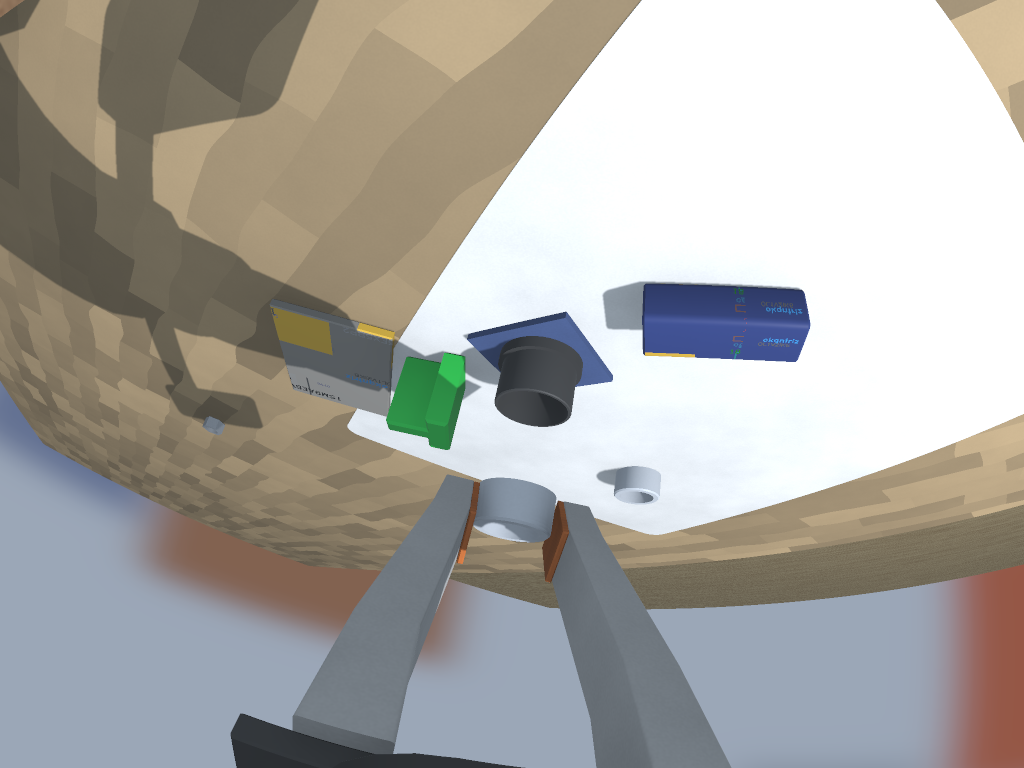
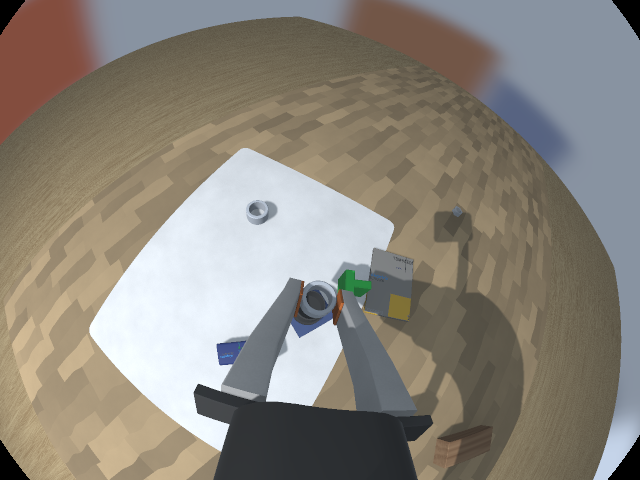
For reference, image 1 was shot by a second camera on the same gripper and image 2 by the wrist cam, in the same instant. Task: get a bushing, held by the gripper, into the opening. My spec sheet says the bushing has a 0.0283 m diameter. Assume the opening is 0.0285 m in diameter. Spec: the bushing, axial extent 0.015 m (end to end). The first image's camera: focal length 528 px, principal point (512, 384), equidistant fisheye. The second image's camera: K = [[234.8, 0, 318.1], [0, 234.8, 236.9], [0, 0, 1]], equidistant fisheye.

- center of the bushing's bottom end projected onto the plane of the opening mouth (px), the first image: (533, 403)
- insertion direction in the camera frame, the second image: [-0.18, 0.48, 0.86]
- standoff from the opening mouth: 36.8 mm
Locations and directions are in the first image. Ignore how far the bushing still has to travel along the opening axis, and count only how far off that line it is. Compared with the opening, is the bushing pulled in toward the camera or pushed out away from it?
Pulled in
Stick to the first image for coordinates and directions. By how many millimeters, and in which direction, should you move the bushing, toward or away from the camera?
5.1 mm away from the camera
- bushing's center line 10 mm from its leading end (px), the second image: (318, 298)
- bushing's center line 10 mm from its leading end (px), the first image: (512, 518)
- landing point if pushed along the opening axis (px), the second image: (309, 309)
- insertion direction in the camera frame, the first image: [0.18, -0.85, 0.49]
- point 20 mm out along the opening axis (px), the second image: (313, 300)
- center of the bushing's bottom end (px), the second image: (316, 301)
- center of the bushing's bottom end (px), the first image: (517, 492)
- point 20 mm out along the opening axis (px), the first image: (524, 455)
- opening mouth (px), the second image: (310, 304)
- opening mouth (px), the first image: (532, 409)
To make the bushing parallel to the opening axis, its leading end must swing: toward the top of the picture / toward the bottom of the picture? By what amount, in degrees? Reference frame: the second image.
0°
